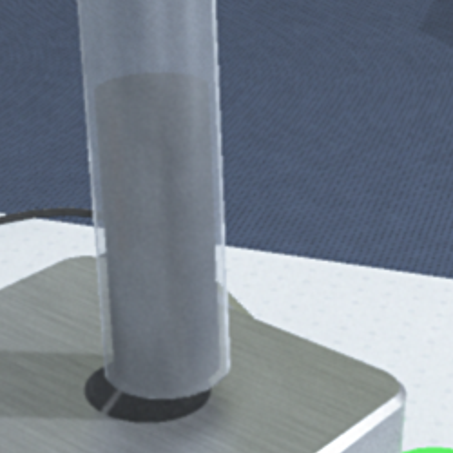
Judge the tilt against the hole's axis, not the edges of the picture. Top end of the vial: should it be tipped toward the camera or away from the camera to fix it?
toward
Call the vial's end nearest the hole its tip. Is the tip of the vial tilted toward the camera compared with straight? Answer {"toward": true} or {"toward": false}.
{"toward": true}
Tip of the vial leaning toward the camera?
Yes
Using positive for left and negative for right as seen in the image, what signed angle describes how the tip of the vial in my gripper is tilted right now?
-3°
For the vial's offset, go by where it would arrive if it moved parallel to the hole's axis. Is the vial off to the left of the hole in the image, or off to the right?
It's off to the right.
